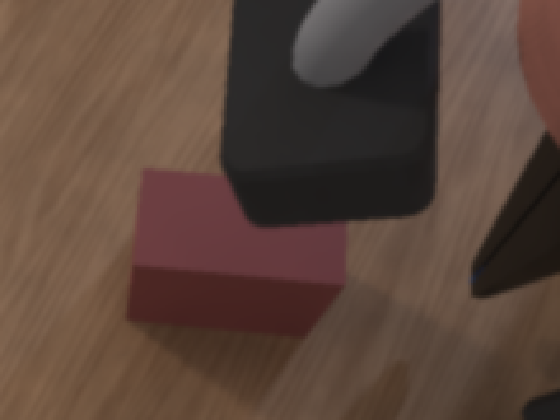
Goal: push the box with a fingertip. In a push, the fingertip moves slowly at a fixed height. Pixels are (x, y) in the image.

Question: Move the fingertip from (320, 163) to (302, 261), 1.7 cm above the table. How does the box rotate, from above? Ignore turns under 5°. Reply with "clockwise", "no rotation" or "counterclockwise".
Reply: clockwise
